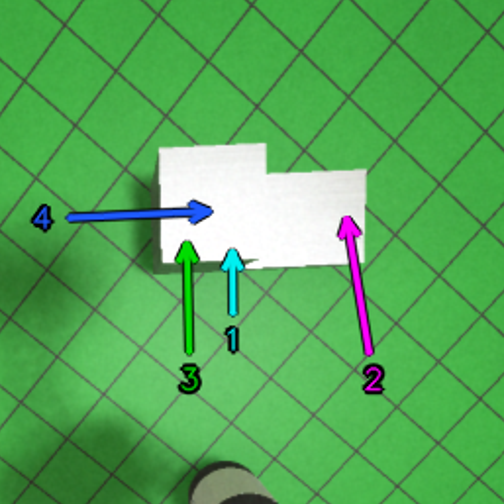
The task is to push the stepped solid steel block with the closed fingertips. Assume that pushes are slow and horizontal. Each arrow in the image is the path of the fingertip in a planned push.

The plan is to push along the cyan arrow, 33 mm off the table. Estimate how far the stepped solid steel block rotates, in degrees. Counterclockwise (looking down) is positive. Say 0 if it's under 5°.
0
